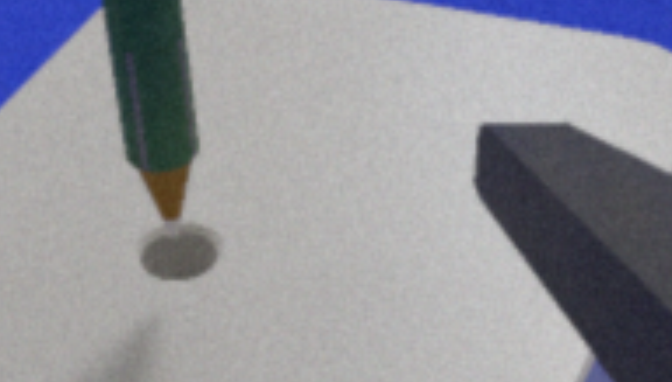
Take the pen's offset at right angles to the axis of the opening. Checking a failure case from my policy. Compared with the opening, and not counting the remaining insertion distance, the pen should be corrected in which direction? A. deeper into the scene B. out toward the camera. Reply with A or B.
A
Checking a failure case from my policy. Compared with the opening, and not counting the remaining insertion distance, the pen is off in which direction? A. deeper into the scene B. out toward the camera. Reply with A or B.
B
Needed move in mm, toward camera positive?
-5 mm
